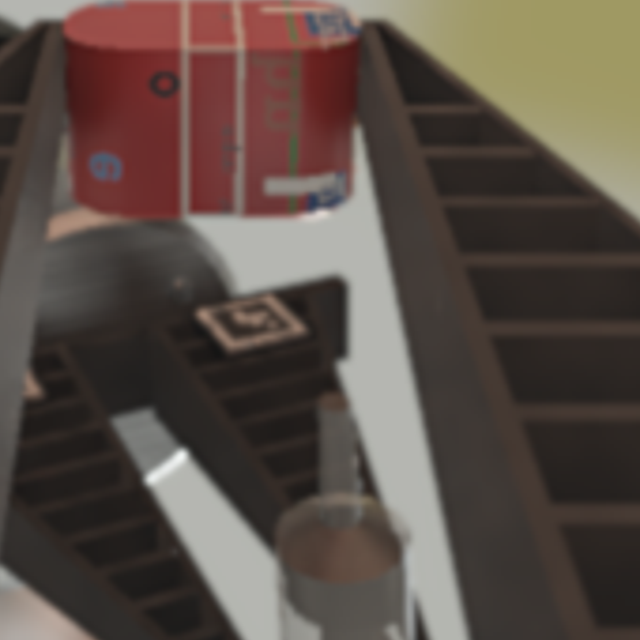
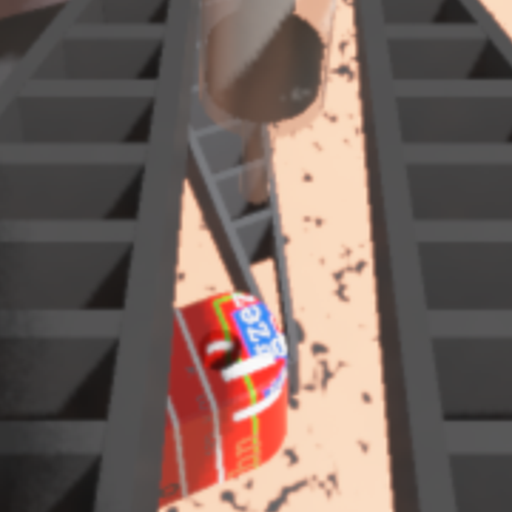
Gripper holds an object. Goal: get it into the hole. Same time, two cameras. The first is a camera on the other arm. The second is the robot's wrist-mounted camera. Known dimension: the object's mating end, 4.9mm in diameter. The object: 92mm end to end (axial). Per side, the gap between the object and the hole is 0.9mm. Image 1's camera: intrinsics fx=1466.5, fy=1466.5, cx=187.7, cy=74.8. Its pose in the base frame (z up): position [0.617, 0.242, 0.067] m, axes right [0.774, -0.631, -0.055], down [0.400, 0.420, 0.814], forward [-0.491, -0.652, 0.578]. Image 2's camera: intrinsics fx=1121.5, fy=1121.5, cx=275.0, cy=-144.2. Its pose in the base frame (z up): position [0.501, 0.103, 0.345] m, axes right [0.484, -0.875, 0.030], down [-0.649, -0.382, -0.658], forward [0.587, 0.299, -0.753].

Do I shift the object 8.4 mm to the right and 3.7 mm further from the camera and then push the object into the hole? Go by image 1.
No. That move goes the wrong way. Swing the object's rear end 4° to the left, pivoting on its tip. Move the object 8.4 mm to the left and 3.7 mm further from the camera. Then push it straight in.
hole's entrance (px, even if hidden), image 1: x=269, y=184
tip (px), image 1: x=335, y=401
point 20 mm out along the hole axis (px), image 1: x=265, y=338
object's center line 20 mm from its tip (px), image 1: x=342, y=540
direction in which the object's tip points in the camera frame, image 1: [-0.08, -0.93, -0.36]
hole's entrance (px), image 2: x=220, y=349
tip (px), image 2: x=254, y=191
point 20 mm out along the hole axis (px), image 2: x=213, y=262
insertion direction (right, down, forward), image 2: [0.02, 0.84, 0.55]
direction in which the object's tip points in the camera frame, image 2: [-0.06, 0.84, 0.55]
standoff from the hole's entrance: 25.9 mm
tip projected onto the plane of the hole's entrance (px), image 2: x=260, y=306
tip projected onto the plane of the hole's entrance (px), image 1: x=343, y=200
